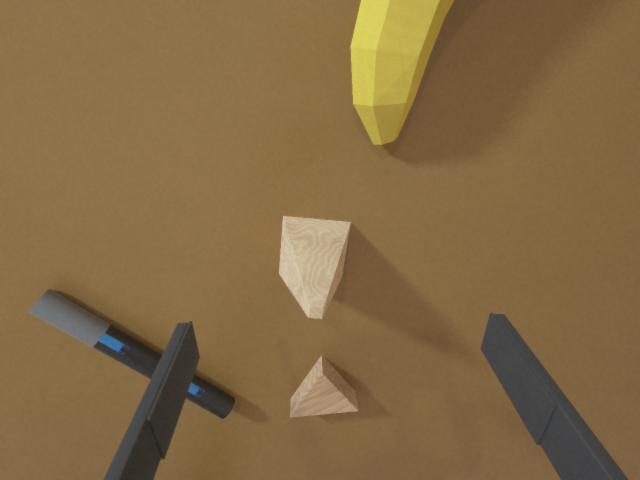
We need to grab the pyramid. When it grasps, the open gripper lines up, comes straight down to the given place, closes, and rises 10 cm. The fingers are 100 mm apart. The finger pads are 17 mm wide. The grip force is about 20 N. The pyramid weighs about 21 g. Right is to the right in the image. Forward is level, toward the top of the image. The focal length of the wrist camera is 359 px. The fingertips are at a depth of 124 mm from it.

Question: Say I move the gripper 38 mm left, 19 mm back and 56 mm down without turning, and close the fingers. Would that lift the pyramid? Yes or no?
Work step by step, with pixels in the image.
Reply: Open fingertips: (155, 291) and (354, 286)
Their height above the table: 35 mm
Way in: clear.
The fingers overlap it by 24 mm from their tips.
Width at the pads: 18 mm
Once gripped, the pads press on it about 15° from head-on.
Weight: about 21 g
Center of mass: (314, 264), 2 mm horizontally from the middle of where it's gripped
The pads can hold that.
Answer: Yes

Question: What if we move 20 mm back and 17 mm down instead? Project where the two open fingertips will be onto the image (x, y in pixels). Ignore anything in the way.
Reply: (215, 346) and (456, 339)

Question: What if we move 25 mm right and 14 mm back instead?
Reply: (271, 366) and (542, 358)

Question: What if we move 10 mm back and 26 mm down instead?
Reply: (217, 312) and (452, 305)

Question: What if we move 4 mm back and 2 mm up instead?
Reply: (196, 352) and (484, 343)
